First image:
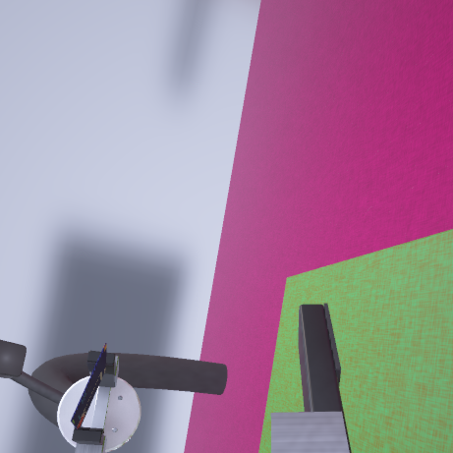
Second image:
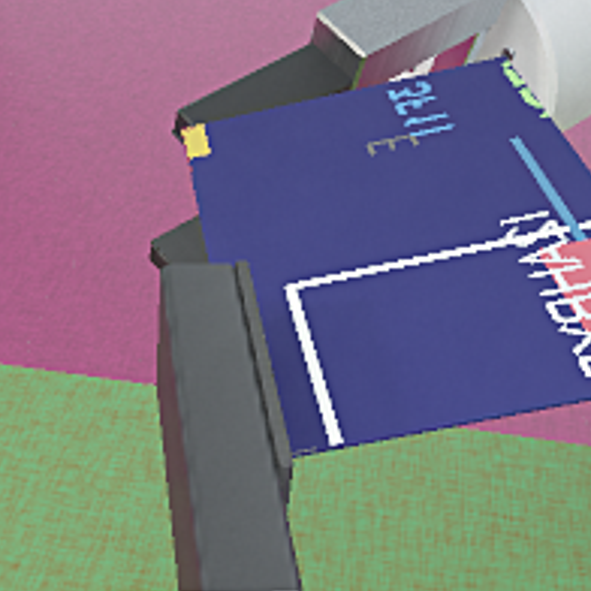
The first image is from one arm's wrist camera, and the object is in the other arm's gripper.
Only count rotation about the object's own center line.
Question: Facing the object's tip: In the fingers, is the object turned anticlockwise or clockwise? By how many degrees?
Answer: clockwise, 13 degrees
